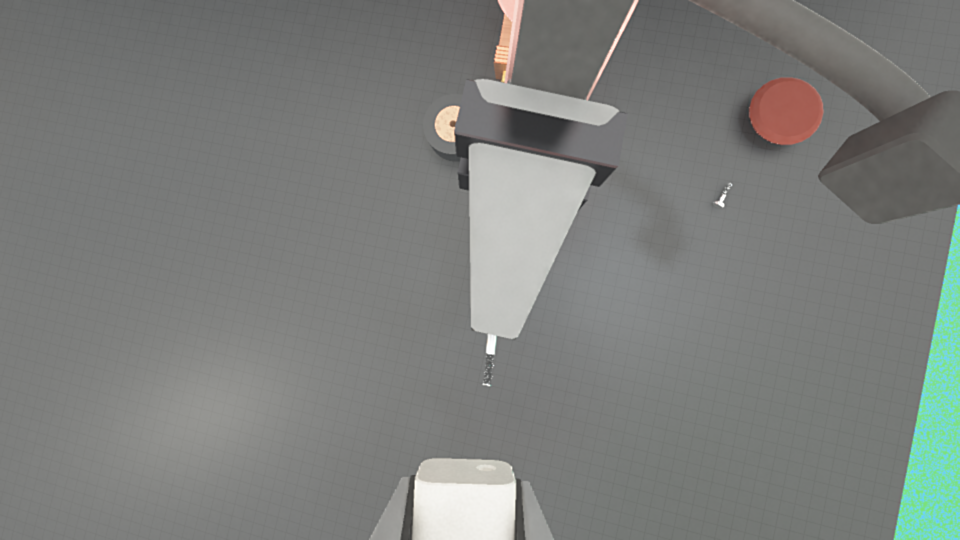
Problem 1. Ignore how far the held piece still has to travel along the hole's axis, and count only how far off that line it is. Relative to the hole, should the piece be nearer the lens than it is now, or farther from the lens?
Nearer

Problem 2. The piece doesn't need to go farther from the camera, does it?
No, it doesn't.

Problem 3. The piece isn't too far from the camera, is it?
Yes, it is.

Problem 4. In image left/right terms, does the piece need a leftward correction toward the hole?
No

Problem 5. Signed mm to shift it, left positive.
-0.7 mm

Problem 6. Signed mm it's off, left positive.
0.7 mm

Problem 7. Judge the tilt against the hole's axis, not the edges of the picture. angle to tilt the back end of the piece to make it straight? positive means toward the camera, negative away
+6°

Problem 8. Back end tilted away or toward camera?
away

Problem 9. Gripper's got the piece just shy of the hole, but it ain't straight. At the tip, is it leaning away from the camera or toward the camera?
Toward

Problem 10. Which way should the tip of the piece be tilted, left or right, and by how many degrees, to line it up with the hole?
Right, 4 degrees

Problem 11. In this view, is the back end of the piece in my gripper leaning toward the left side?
No

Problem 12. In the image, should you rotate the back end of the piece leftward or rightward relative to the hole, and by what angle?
Leftward, 4°
